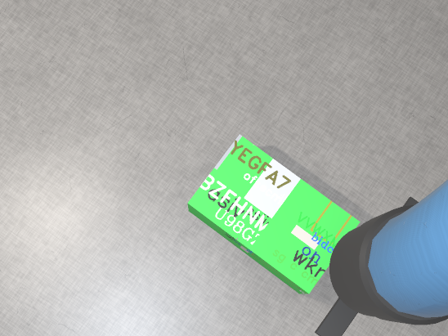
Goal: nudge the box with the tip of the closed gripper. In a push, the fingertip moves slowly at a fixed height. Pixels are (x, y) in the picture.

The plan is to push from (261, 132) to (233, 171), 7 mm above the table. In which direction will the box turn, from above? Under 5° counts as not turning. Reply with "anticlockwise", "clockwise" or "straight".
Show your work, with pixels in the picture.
In the picture, it goes mostly down.
The center of mass is at (270, 216).
The push's line passes left of the center of mass.
Pushing down, left of the center of mass, turns it counterclockwise.
Answer: anticlockwise
